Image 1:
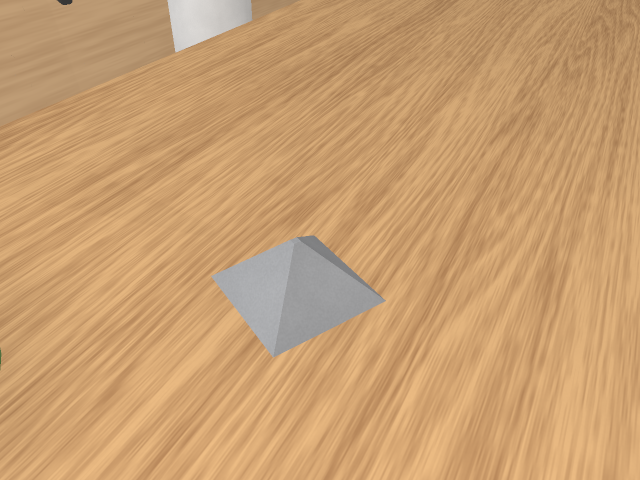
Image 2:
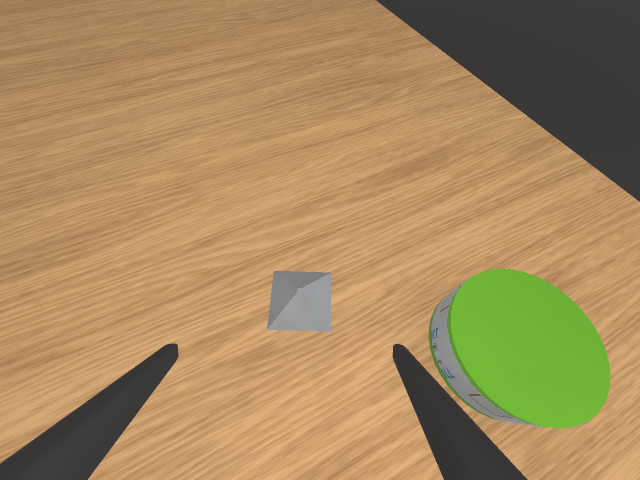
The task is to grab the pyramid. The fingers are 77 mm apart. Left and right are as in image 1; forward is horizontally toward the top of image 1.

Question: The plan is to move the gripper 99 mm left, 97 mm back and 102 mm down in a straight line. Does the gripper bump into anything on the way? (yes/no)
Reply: yes
